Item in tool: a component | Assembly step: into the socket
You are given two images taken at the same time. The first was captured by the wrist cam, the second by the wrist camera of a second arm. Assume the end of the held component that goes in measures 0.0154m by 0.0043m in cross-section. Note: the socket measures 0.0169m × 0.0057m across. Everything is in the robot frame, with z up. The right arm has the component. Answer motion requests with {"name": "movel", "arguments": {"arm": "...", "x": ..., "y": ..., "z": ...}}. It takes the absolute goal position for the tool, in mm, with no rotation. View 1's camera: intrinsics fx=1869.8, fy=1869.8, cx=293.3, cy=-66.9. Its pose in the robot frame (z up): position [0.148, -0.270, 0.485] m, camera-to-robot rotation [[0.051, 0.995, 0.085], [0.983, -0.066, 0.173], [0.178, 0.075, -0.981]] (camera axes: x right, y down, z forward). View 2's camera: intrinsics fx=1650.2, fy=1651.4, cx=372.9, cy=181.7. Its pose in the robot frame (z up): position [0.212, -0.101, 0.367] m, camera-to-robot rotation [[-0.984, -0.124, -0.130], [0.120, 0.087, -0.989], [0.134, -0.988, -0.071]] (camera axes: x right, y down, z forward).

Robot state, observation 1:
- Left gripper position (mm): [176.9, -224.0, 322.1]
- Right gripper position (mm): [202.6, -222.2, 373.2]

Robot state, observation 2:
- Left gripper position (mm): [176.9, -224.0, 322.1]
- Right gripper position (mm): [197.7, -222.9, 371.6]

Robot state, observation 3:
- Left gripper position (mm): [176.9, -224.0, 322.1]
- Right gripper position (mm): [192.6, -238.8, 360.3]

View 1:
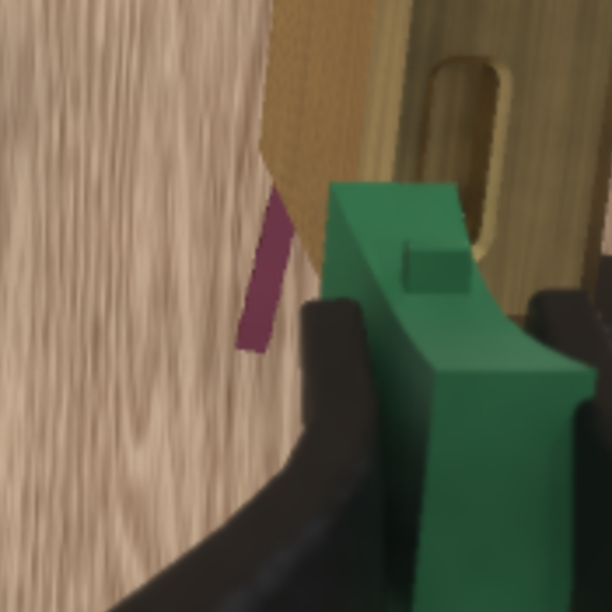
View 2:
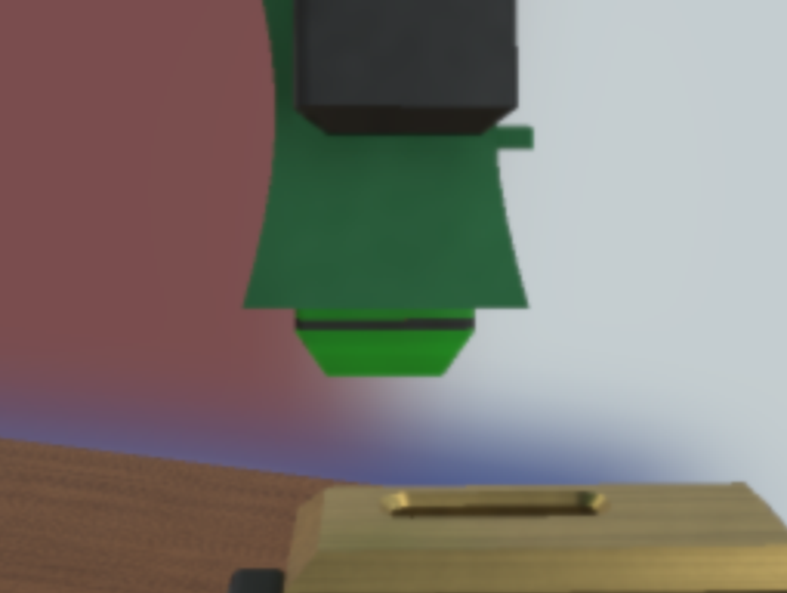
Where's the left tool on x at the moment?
176.9 mm
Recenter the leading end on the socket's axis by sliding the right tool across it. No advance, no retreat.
{"name": "movel", "arguments": {"arm": "right", "x": 185.2, "y": -228.2, "z": 361.5}}
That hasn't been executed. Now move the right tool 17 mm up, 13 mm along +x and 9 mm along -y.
{"name": "movel", "arguments": {"arm": "right", "x": 205.6, "y": -247.8, "z": 377.3}}
